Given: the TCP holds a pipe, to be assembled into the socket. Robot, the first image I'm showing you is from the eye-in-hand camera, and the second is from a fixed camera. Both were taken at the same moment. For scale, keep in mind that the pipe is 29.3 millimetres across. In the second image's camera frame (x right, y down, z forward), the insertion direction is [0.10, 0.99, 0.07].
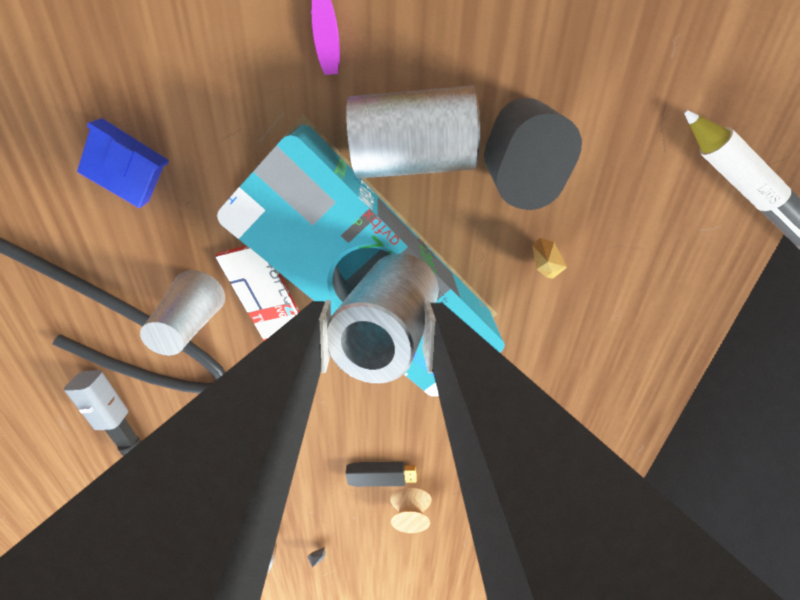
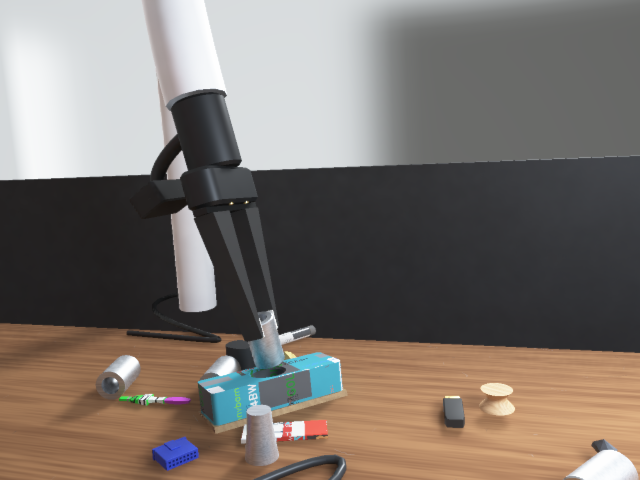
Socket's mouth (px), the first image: [369, 283]
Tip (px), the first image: [402, 287]
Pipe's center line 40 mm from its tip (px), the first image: [373, 336]
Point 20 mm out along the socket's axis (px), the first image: [368, 308]
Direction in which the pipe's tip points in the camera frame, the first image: [0.24, -0.42, 0.87]
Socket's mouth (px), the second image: [267, 371]
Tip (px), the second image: [269, 360]
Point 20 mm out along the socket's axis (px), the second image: [265, 351]
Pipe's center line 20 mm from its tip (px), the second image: [264, 342]
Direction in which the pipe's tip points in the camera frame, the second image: [0.22, 0.92, 0.33]
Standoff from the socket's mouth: 7 mm
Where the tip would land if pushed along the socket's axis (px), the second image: [270, 367]
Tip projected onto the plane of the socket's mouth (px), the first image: [402, 279]
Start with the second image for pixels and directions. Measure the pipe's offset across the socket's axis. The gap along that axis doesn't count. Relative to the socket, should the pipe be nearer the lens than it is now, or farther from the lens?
Nearer
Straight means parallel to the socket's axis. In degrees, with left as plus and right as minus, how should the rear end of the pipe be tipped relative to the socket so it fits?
-9°
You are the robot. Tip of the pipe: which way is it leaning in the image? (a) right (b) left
a
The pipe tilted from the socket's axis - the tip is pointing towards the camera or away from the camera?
Away
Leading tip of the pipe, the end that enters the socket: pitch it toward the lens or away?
Toward the lens
